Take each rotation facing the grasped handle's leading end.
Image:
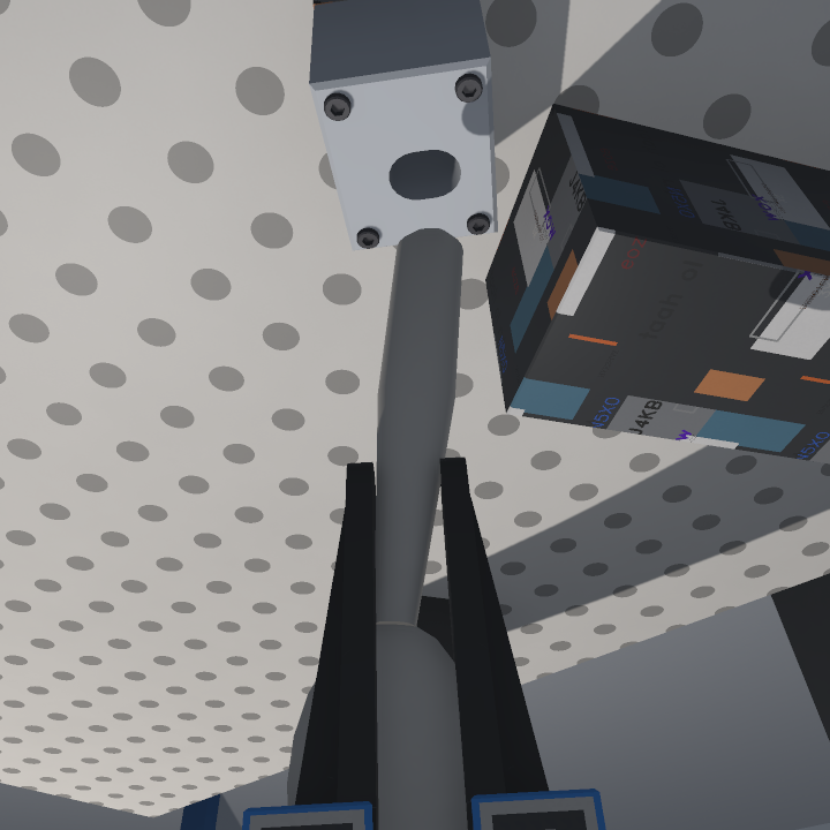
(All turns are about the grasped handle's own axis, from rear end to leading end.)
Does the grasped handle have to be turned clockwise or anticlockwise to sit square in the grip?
anticlockwise
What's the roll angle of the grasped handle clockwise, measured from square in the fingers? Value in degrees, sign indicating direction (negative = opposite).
+4.7
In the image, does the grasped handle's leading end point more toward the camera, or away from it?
away
